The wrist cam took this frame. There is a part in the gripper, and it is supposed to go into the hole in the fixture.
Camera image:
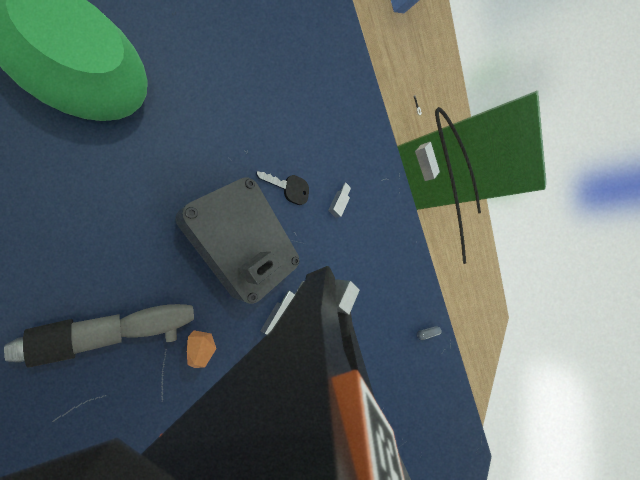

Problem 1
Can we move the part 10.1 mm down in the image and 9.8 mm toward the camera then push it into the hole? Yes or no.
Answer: No. That move goes the wrong way. Twist the part 19° clockwise, as seen from its rear end. Move the part 10.1 mm up in the image and 9.8 mm toward the camera. Then push it straight in.
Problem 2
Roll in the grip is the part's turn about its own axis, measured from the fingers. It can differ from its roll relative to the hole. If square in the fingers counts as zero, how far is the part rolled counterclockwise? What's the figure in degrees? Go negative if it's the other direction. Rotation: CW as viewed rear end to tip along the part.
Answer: 19
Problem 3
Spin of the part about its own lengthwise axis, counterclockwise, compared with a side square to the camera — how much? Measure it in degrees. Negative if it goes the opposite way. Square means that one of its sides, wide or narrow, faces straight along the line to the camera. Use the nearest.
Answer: -22
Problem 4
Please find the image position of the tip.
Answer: [300, 289]
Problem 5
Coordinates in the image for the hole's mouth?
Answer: [265, 267]
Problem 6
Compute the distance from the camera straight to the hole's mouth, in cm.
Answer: 15.6 cm
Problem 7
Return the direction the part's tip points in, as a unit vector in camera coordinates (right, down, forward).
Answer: [-0.67, 0.03, 0.74]
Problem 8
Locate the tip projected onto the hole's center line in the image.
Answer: [288, 269]
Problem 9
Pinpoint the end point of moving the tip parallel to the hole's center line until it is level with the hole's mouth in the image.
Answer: [276, 284]
